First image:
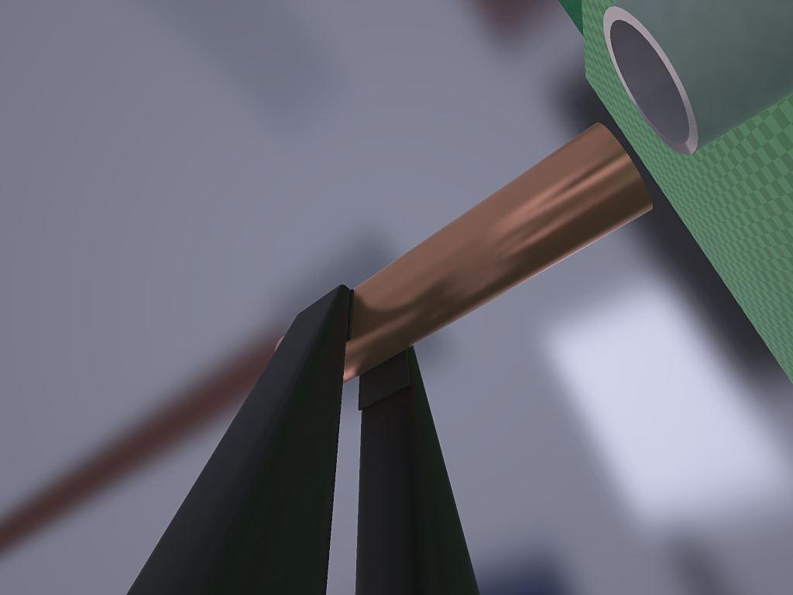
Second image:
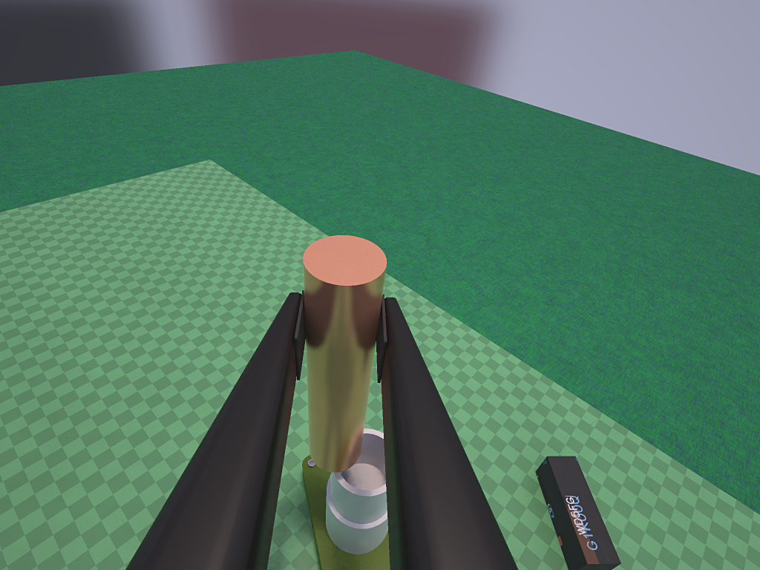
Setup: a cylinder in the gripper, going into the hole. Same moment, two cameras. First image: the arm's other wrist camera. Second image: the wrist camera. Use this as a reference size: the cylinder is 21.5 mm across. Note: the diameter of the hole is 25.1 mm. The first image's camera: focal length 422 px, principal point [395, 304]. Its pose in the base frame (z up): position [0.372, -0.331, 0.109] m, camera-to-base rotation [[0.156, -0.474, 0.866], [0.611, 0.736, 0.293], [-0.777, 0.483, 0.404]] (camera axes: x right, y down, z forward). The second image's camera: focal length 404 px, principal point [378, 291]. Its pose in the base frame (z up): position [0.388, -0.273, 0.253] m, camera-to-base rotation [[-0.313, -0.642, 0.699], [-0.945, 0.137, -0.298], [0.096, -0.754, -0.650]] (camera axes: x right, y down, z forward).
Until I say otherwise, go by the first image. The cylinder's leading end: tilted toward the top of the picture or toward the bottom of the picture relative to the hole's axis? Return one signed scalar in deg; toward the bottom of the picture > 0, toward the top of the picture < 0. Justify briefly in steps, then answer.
Leading end at [623, 166]
50 mm back along its center line: [430, 287]
If it were straight, that would be at [430, 286]
The difference has a component of 0.9 px toward the bottom of the picture
At about 3.88 px/mm, that's 0.9 / 3.88 = 0.2 mm
Its back end leans asin(0.2 / 50) = 0° that way
So: 0
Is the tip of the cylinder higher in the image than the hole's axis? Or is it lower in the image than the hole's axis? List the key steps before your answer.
Leading end at [623, 166], hole at [647, 84]
Gap along the axis ≈ 8.6 mm
Pushed straight in, it lands at [665, 140]
Its miss has a component of 56.6 px toward the bottom of the picture
Scale that way ≈ 5.22 px/mm
Offset = 56.6 / 5.22 = 10.8 mm
So: Lower
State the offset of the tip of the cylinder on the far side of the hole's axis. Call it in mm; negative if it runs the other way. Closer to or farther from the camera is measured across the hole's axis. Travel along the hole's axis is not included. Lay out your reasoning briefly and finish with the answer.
The first image: leading end at [623, 166], hole at [647, 84]
The second image: leading end at [335, 446], hole at [366, 460]
Let g be the gap along the axis, d the offset away from the first image's camera, and s the offset downward in the first image
s ≈ 10.8 mm
In the first image it looks 10.3 mm out along the axis: 0.97 g + 0.24 d - 0.01 s = 10.3
In the second image it looks -13.7 mm across the axis (right is positive): -0.67 d - 0.74 s = -13.7
Solving: g = 8.6 mm, d = 8.5 mm
So: 8.5
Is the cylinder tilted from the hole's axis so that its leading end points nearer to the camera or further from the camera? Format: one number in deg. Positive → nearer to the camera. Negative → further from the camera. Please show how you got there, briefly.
Leading end at [623, 166]
50 mm back along its center line: [430, 287]
If it were straight, that would be at [430, 286]
The difference has a component of 0.4 px nearer to the camera
At about 1.26 px/mm, that's 0.4 / 1.26 = 0.3 mm
Its back end leans asin(0.3 / 50) = 0° that way
So: 0
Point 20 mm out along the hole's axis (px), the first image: [546, 153]
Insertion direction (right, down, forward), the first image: [0.78, -0.48, -0.40]
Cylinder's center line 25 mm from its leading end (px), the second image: [337, 413]
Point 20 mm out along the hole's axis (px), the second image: [370, 436]
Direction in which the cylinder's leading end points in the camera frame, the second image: [-0.10, 0.75, 0.66]
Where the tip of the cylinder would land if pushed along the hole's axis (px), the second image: [335, 456]
